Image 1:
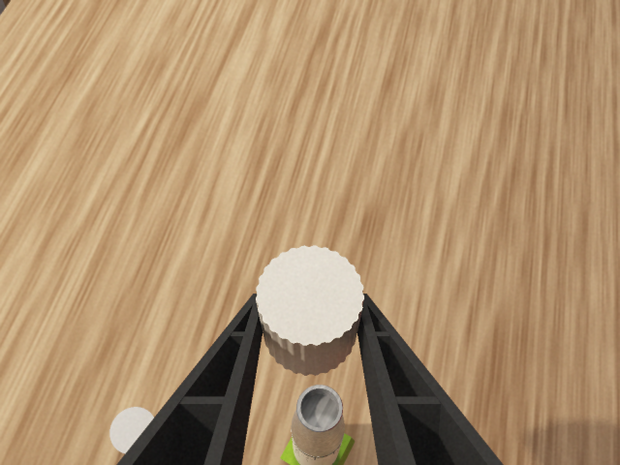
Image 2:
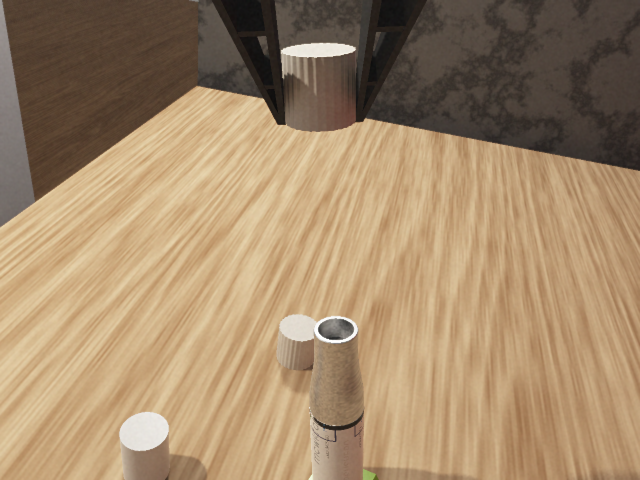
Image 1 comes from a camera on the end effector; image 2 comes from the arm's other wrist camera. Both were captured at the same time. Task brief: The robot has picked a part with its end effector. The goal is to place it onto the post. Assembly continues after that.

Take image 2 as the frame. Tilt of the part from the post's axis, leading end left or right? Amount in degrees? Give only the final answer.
0 degrees
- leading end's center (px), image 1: (310, 329)
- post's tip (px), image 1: (319, 407)
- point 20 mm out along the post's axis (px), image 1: (321, 393)
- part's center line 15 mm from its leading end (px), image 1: (310, 305)
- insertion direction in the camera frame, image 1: [-0.01, 0.50, 0.87]
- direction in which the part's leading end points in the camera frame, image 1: [0.00, 0.50, 0.87]
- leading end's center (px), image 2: (320, 120)
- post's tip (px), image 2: (335, 329)
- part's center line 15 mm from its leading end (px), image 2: (319, 72)
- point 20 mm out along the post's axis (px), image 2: (335, 284)
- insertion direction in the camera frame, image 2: [0.02, 0.88, 0.47]
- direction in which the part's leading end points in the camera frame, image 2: [0.03, 0.88, 0.48]
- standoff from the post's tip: 82 mm
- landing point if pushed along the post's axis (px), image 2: (325, 329)
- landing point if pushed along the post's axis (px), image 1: (308, 407)
